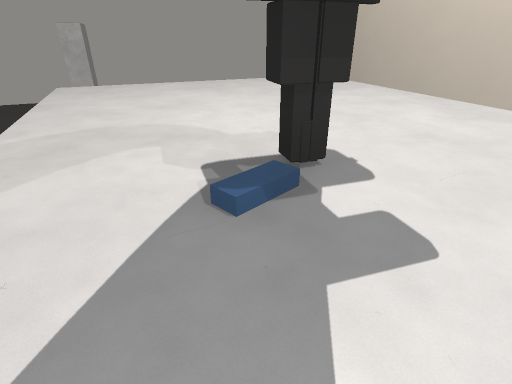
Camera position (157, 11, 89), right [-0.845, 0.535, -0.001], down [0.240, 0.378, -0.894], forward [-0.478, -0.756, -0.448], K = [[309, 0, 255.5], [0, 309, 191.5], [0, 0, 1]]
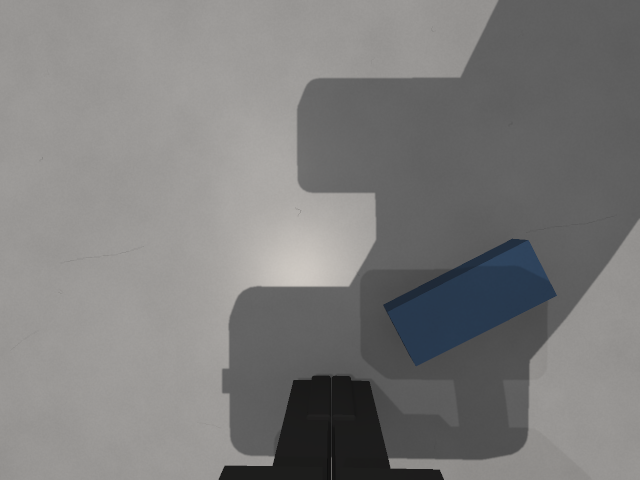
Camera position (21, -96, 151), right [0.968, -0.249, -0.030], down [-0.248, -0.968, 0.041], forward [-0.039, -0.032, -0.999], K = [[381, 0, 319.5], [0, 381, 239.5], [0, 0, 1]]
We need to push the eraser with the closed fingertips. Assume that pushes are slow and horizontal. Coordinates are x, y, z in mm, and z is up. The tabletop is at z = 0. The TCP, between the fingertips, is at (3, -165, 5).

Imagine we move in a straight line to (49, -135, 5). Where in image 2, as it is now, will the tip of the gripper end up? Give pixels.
(429, 305)

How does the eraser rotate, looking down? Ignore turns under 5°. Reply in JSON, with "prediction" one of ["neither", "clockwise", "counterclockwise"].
{"prediction": "clockwise"}

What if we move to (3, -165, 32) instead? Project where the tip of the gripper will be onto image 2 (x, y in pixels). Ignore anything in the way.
(331, 450)

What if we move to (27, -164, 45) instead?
(412, 454)

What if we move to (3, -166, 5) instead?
(331, 411)
